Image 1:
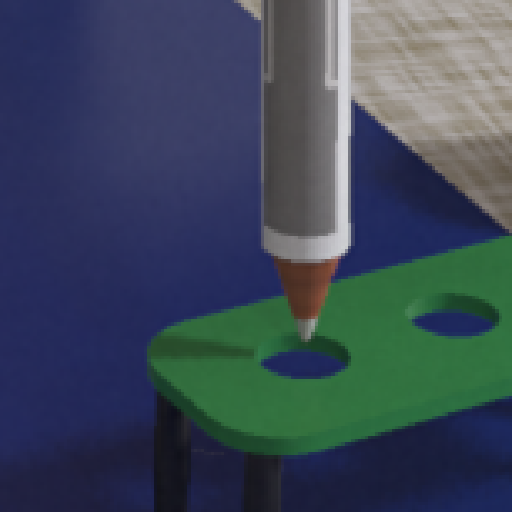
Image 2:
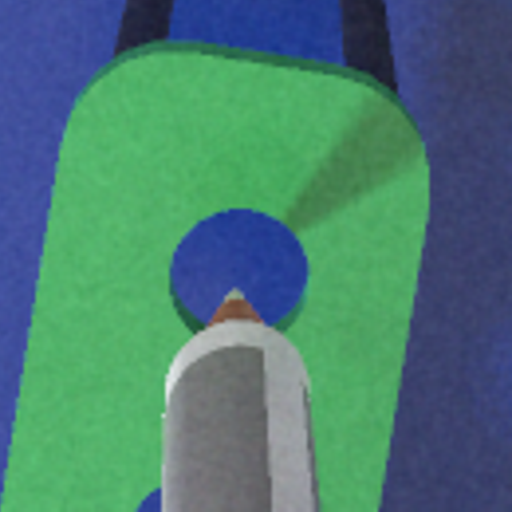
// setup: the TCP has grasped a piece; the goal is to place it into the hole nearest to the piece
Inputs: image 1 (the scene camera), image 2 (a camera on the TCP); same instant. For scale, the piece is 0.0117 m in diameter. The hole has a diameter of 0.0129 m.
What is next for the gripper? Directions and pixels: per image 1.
It's lined up and straight, so slide it straight in.
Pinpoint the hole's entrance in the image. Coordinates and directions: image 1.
(303, 356)
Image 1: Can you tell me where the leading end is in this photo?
(305, 338)
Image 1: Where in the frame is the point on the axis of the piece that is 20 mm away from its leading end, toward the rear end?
(305, 204)
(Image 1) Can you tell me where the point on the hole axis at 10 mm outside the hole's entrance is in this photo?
(305, 291)
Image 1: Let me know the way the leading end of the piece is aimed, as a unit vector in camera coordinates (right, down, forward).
[0.03, 0.95, 0.32]
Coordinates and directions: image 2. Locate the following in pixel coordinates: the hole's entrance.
(239, 279)
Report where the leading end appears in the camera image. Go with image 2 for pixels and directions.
(234, 296)
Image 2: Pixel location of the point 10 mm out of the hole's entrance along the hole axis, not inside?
(236, 341)
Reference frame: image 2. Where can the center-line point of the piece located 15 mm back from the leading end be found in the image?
(237, 397)
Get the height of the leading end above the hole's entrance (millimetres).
2.9
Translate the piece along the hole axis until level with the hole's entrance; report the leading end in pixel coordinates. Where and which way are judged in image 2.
(235, 278)
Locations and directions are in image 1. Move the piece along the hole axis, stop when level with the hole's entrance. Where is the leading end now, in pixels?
(304, 357)
